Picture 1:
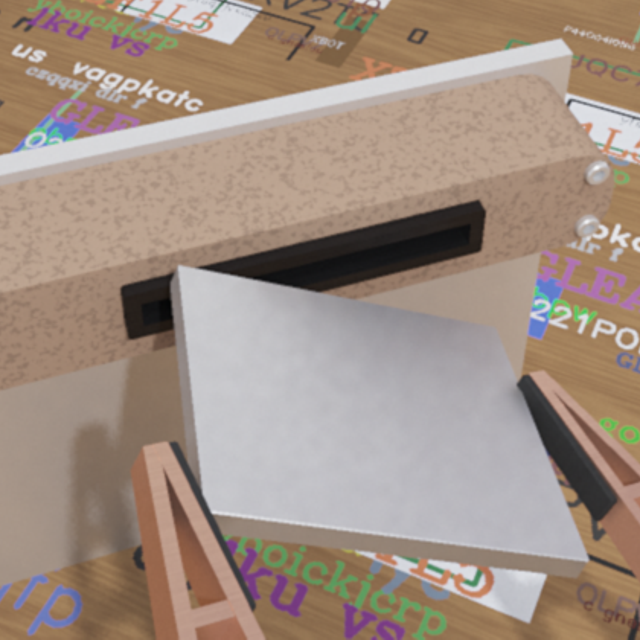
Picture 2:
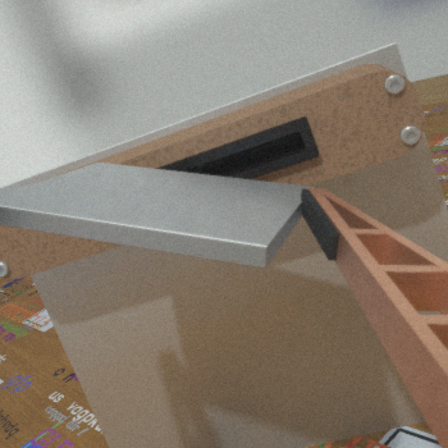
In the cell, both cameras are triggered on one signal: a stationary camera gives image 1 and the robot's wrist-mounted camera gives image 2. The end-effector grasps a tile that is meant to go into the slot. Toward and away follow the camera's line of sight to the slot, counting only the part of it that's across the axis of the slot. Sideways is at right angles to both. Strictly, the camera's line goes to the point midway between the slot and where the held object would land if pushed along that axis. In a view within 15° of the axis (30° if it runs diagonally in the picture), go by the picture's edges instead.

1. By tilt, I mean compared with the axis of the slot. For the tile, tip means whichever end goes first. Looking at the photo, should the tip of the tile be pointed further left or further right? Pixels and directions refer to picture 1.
It should be pointed further left.
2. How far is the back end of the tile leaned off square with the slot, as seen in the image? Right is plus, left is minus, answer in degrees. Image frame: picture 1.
-7°
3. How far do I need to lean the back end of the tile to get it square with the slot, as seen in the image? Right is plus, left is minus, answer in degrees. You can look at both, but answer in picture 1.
7°
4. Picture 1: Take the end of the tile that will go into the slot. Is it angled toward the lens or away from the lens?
Away from the lens
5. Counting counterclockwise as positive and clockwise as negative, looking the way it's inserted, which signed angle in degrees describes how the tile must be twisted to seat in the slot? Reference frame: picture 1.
23°
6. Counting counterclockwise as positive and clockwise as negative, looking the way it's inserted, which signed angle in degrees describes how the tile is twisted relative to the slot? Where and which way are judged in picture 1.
-23°
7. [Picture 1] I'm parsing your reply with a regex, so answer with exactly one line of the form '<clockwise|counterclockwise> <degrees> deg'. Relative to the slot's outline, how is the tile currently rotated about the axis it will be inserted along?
clockwise 23 deg
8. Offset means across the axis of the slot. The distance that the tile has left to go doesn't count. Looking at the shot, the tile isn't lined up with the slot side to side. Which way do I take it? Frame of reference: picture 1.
Left
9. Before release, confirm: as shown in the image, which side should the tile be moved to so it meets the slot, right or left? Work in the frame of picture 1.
Left
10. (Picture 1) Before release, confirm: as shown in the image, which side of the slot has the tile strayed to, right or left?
Right
